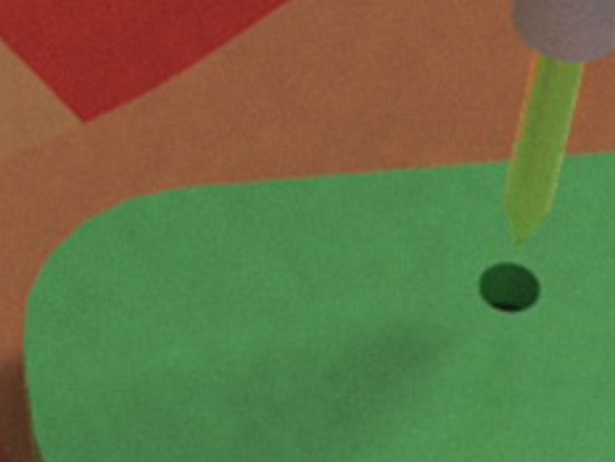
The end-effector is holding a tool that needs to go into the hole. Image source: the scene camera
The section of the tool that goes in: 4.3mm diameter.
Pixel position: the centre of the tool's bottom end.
(517, 243)
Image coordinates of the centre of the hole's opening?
(509, 287)
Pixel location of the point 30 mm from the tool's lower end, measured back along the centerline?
(565, 27)
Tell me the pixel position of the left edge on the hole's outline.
(478, 281)
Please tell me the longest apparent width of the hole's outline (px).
62 px
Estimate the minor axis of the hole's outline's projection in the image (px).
49 px
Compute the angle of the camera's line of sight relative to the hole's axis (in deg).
37.2 deg
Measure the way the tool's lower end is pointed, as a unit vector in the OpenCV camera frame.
[-0.01, 0.62, 0.79]
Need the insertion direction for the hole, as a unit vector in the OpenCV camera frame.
[0.01, 0.63, 0.78]
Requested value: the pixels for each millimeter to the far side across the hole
8.7
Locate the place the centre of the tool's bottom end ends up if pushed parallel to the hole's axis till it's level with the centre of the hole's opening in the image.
(508, 293)
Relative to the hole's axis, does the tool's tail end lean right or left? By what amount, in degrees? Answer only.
right, 1.3 deg
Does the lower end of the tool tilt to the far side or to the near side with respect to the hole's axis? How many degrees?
far side, 0.7 deg
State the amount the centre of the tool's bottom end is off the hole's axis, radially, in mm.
1 mm
